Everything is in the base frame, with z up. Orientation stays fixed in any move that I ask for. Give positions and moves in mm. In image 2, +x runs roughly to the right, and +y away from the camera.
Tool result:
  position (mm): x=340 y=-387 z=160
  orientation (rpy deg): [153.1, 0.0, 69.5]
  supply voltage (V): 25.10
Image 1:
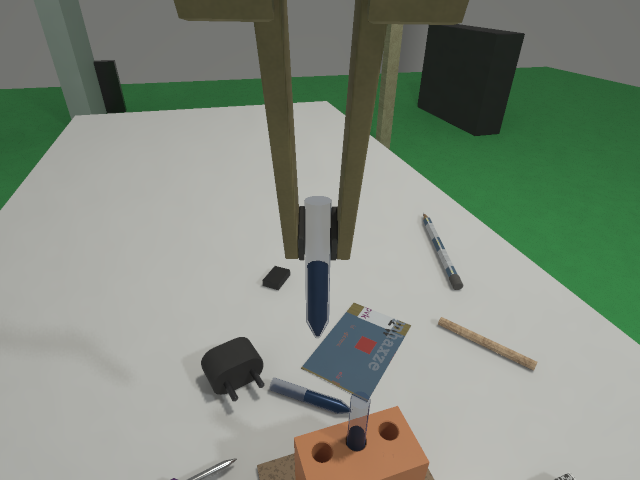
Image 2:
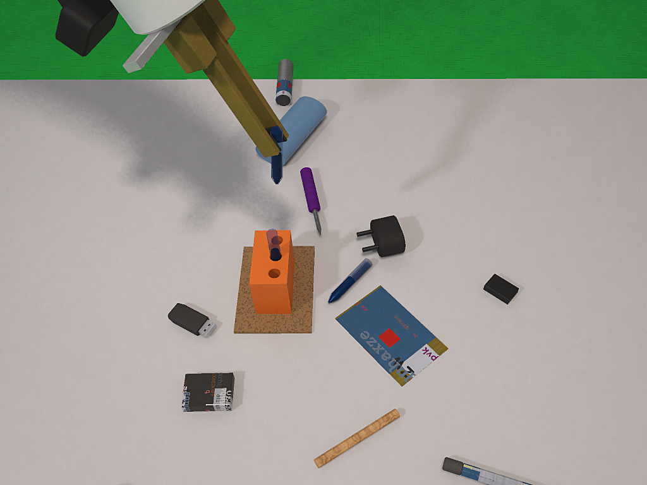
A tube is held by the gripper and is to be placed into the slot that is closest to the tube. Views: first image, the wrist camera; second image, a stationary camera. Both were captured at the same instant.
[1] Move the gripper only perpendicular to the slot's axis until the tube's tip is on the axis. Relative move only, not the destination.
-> x=-7 y=-1 z=0

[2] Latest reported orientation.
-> [153.1, 0.0, 69.5]
